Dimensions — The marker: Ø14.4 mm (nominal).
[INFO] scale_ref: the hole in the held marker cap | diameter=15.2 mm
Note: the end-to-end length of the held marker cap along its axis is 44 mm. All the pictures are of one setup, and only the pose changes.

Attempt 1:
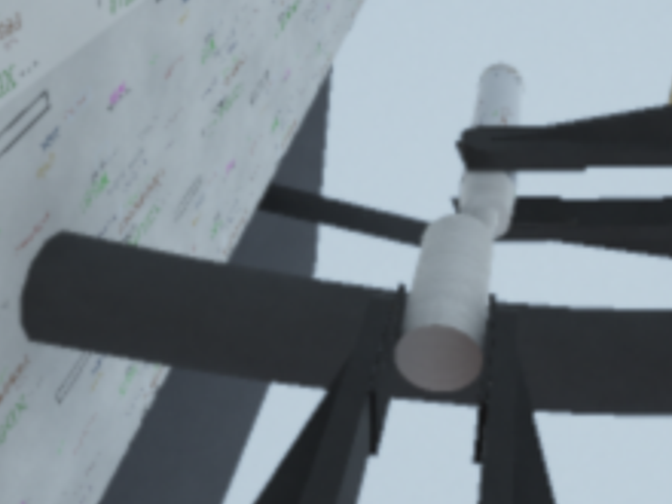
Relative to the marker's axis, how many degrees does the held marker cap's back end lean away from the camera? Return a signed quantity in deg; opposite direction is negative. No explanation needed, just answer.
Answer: 0
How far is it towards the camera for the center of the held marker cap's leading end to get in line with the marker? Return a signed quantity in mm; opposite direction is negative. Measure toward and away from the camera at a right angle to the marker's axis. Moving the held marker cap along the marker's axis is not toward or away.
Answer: 2.3
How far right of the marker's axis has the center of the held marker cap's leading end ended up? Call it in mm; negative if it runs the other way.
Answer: -5.4
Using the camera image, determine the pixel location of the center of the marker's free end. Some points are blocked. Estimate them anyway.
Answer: (482, 237)

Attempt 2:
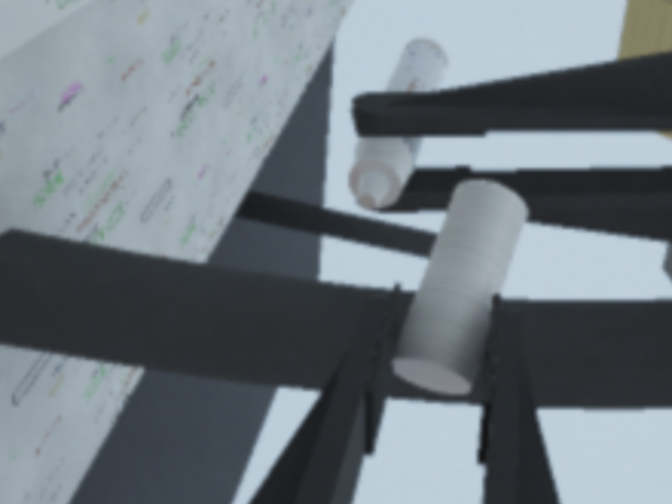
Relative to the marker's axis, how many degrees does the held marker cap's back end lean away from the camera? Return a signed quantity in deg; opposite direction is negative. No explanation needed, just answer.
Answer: 32
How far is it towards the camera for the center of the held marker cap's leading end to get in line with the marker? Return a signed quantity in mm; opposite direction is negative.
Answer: -11.1
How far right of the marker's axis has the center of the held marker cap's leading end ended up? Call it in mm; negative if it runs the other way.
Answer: 27.3
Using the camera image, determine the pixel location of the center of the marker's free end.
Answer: (367, 201)

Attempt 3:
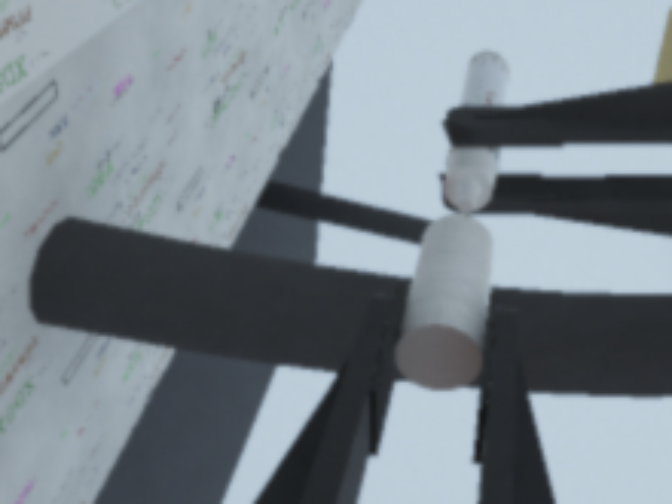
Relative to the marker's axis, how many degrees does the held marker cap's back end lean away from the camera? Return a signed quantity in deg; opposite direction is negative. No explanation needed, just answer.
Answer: 0
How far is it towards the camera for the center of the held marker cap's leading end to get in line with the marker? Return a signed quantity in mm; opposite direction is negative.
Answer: 0.0
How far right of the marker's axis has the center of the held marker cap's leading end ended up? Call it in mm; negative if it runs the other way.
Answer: 0.0
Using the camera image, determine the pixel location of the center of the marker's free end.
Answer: (465, 206)

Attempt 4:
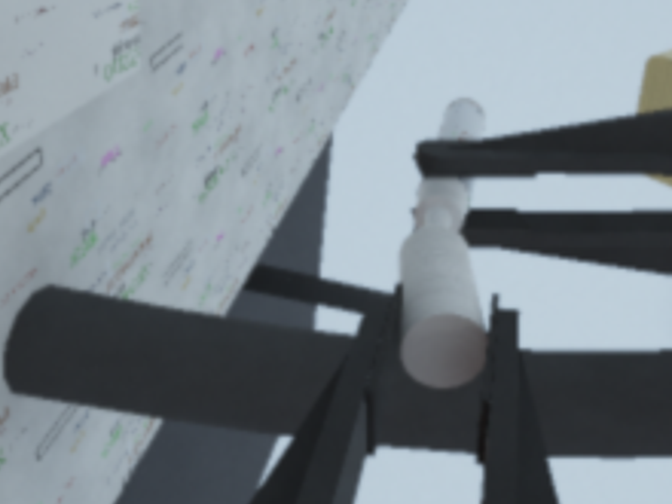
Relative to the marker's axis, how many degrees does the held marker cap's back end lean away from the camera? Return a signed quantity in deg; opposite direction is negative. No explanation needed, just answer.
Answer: -3
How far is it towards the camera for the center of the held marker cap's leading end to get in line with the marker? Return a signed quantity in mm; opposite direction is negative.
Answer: 0.9
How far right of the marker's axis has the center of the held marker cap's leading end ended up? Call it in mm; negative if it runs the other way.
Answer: 1.6
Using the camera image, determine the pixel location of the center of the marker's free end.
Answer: (434, 233)

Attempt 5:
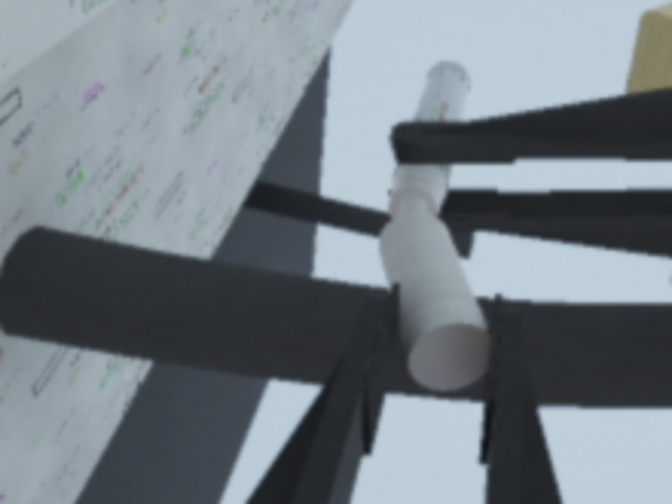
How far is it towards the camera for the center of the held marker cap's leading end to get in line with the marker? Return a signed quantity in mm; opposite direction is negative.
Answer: -2.7
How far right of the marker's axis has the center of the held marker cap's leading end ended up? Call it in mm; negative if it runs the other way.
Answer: 2.6
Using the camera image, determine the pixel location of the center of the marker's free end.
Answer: (407, 226)
